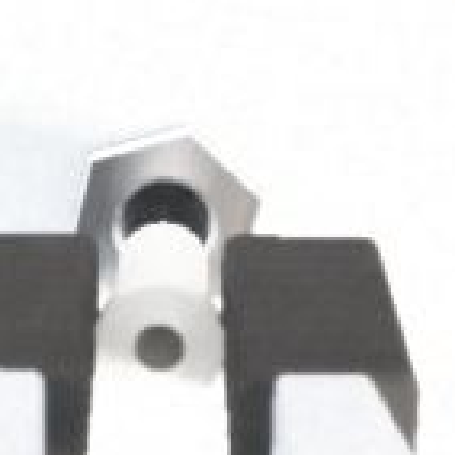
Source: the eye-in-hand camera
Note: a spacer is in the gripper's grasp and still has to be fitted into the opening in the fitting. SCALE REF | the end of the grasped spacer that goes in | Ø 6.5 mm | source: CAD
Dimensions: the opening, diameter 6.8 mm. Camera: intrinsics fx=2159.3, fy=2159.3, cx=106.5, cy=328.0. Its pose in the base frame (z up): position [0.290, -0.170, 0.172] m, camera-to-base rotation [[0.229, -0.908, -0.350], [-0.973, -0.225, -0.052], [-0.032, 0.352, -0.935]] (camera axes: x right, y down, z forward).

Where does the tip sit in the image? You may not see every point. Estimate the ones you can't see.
[163, 265]

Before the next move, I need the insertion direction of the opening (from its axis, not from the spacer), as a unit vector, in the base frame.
[0.00, 0.00, -1.00]

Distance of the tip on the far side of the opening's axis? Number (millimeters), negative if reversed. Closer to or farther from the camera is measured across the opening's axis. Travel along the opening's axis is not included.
1.8

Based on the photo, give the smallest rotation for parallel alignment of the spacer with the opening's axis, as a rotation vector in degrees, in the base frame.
[0, 0, 0]

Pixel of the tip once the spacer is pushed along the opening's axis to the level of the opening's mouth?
[163, 249]

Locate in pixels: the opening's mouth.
[165, 226]

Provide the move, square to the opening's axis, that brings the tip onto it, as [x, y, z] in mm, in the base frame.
[1.8, 0.3, 0.0]

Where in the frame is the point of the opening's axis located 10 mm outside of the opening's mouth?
[164, 270]

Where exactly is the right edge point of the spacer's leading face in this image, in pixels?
[207, 266]

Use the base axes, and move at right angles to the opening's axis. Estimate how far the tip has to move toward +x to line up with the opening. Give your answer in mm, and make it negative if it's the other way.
1.8

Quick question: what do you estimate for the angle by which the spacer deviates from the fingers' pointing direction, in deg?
1

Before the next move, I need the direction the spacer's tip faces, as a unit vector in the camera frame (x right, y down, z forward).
[0.04, -0.35, 0.94]
